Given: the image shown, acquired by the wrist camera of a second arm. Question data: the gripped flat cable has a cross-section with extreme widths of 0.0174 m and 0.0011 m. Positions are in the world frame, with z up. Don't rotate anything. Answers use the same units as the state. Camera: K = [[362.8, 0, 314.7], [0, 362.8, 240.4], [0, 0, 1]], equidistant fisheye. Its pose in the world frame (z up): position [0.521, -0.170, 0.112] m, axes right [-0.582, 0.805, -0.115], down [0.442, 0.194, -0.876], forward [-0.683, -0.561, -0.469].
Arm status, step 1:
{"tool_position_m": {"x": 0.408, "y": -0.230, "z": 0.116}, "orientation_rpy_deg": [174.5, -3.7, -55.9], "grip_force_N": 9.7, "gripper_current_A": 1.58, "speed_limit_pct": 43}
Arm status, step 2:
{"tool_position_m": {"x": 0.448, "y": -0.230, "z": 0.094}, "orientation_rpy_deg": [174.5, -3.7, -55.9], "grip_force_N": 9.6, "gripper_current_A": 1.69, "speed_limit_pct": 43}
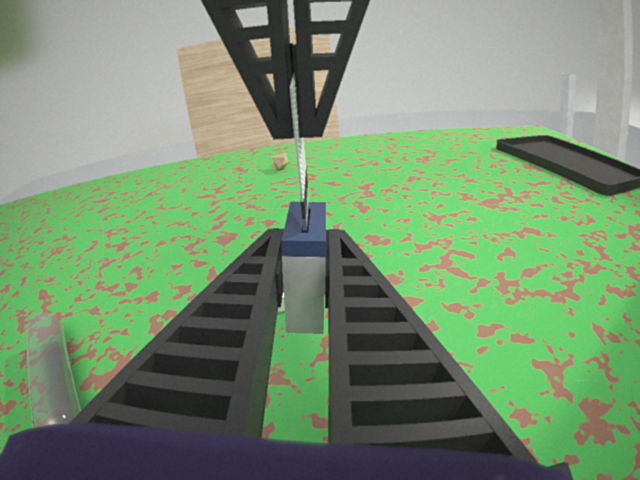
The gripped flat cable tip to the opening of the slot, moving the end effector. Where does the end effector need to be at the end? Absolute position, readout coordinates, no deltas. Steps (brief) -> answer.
Now at {"x": 0.448, "y": -0.230, "z": 0.094}
Move by {"x": 0.000, "y": -0.001, "z": -0.003}
x: 0.448 + 0.000 = 0.448
y: -0.230 - 0.001 = -0.231
z: 0.094 - 0.003 = 0.091
So: {"x": 0.448, "y": -0.231, "z": 0.091}
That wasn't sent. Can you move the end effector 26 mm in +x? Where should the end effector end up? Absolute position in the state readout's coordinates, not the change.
{"x": 0.474, "y": -0.230, "z": 0.094}
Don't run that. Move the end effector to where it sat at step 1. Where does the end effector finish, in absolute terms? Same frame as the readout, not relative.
{"x": 0.408, "y": -0.230, "z": 0.116}
